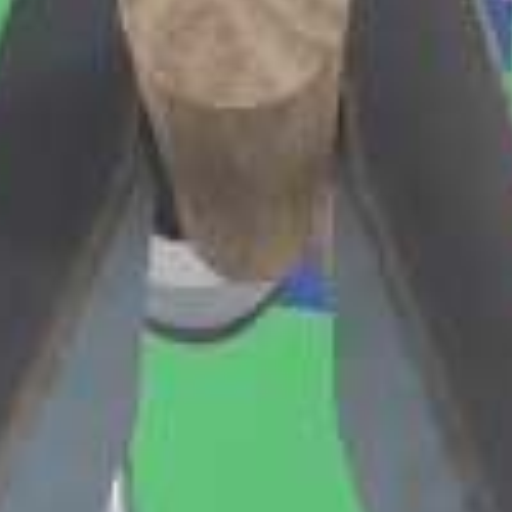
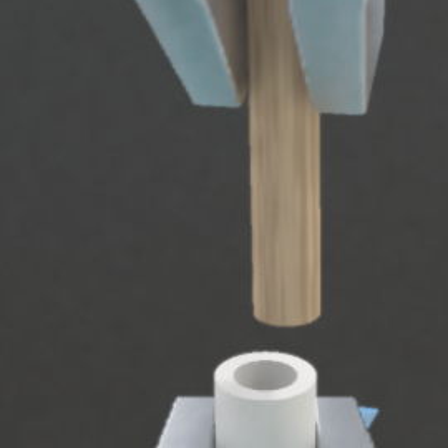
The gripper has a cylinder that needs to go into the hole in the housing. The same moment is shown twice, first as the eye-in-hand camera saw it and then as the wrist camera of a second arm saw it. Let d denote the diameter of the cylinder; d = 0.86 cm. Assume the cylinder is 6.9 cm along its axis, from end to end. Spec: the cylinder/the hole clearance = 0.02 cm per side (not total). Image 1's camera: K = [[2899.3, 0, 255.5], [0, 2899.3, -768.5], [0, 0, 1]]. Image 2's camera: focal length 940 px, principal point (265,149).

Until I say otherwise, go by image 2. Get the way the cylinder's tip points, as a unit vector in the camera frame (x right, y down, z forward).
[0.02, 0.97, 0.24]

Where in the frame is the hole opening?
(265,374)

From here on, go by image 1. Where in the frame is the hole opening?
(189,168)

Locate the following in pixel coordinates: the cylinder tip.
(253,207)

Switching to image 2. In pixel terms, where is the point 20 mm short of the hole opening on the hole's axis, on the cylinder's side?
(265,237)

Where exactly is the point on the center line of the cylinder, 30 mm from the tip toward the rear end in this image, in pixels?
(284,84)

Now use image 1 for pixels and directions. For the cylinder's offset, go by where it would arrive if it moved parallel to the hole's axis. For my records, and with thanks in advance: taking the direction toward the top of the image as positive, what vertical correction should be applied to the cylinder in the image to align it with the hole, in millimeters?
+3.6 mm

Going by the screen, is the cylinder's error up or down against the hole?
The error is down on the screen.

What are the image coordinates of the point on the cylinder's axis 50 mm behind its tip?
(241,71)

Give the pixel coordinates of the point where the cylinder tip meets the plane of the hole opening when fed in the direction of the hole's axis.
(251,228)

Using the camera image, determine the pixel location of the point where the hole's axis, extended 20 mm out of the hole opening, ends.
(185,122)

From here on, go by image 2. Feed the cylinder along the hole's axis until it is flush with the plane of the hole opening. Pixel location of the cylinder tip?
(286,391)

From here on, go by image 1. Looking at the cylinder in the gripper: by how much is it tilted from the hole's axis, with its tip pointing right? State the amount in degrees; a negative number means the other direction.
1

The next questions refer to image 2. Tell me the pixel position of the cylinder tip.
(286,312)

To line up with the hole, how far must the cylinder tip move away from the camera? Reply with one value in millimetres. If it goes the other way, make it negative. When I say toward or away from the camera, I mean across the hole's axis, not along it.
4.5

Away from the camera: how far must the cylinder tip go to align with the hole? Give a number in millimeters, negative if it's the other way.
4.5

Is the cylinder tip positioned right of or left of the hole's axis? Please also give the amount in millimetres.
Right, 2.8 mm

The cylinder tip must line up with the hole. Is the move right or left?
Left
